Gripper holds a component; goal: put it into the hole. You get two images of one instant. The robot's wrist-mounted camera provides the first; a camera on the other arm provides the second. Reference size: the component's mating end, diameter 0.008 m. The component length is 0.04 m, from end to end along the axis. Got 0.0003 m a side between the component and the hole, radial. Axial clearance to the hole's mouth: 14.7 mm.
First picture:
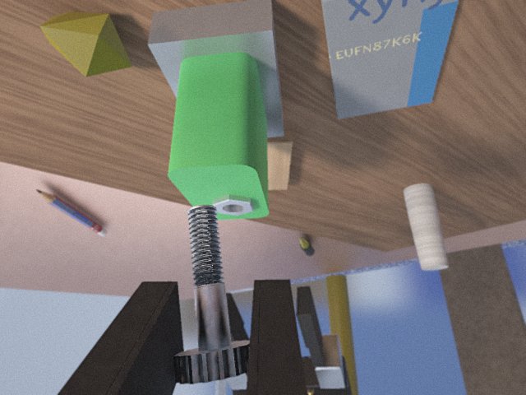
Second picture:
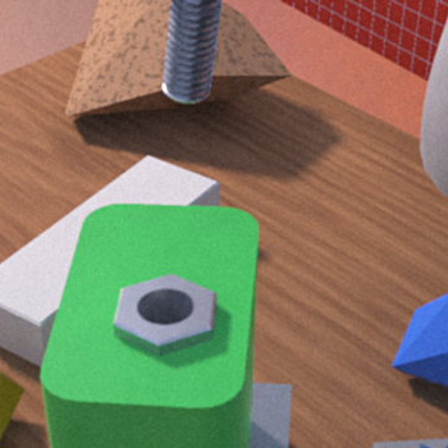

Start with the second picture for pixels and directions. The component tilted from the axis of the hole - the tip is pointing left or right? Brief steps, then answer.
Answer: Tip at (186, 89)
10 mm back along its center line: (192, 34)
If it were straight, that would be at (185, 30)
The difference has a component of 7.1 px right
At about 6.4 px/mm, that's 7.1 / 6.4 = 1.1 mm
Its tail end leans asin(1.1 / 10) = 6° that way, so its tip points left
Answer: Left
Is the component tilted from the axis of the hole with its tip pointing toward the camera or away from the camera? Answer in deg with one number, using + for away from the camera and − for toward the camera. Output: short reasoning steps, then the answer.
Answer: If it were straight, the component would be seen about 62° from end-on
It's seen about 56° from end-on
Its tail end leans 62 - 56 = 6° toward the camera, so its tip points away from the camera
Answer: 6
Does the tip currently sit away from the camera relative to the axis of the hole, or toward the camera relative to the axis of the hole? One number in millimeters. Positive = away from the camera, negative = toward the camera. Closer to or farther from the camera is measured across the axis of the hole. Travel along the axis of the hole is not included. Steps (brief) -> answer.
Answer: The second picture: tip at (186, 89), hole at (165, 306)
The first picture: tip at (202, 209), hole at (233, 208)
Let g be the gap along the axis, d the offset away from the second picture's camera, and s the offset to the right in the second picture
s ≈ 4.0 mm
In the second picture it looks 34.9 mm out along the axis: 0.78 g + 0.63 d - 0.01 s = 34.9
In the first picture it looks 0.3 mm out along the axis: 0.93 g - 0.34 d - 0.12 s = 0.3
Solving: g = 14.5 mm, d = 37.5 mm
Answer: 37.5
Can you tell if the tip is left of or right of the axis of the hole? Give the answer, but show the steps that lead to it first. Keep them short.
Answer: Tip at (186, 89), hole at (165, 306)
Gap along the axis ≈ 14.7 mm
Pushed straight in, it lands at (187, 168)
Its miss has a component of 25.0 px right
Scale that way ≈ 6.2 px/mm
Offset = 25.0 / 6.2 = 4.0 mm
Answer: Right
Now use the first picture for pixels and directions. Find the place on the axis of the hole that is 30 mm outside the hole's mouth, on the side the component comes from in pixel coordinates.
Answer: (231, 287)
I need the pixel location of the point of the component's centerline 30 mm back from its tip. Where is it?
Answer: (213, 327)
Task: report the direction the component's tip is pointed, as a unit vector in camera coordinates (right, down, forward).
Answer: [-0.15, -0.94, 0.32]
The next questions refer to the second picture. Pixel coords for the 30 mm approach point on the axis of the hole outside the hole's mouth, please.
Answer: (159, 125)
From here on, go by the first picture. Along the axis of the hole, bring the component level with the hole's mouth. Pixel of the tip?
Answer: (205, 161)
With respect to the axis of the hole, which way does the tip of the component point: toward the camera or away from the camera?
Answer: Toward
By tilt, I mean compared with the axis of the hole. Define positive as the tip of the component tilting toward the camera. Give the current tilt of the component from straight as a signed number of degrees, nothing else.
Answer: 4
